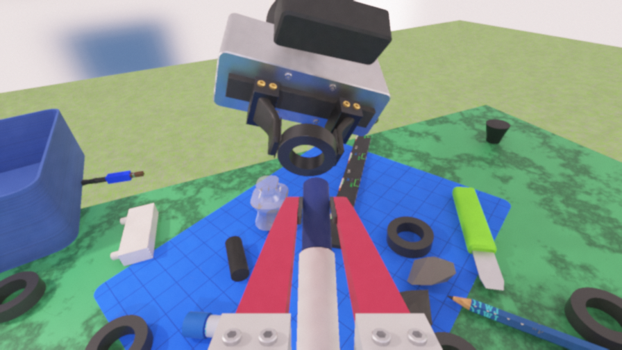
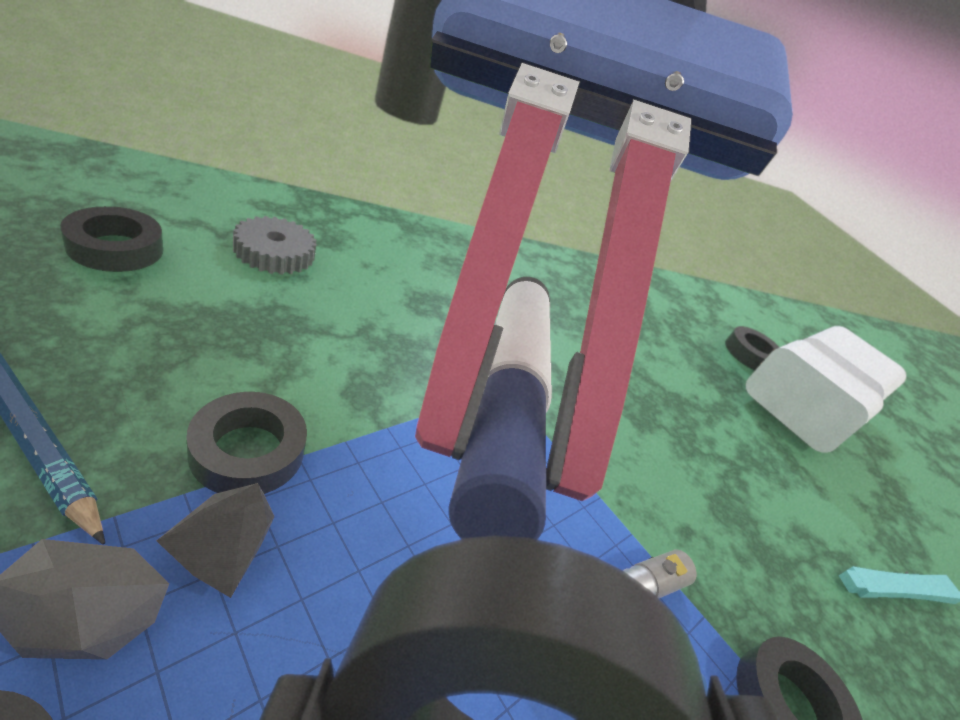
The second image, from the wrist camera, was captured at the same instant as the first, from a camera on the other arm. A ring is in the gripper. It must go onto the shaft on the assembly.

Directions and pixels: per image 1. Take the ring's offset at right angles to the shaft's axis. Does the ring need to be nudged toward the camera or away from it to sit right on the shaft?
Toward it
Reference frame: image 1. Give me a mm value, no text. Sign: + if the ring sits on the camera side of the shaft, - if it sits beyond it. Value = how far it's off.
-1.3
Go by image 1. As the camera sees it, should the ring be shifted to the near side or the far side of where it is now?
the near side
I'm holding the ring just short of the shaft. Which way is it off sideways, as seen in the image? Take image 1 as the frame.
Left.
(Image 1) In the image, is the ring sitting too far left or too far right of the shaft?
Left
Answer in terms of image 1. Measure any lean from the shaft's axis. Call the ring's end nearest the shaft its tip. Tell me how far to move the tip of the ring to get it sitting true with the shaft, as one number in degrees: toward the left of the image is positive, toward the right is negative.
-3°
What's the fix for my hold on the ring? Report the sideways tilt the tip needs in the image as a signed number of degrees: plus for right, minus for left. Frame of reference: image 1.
3°
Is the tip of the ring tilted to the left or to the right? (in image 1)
The tip is tilted to the left.
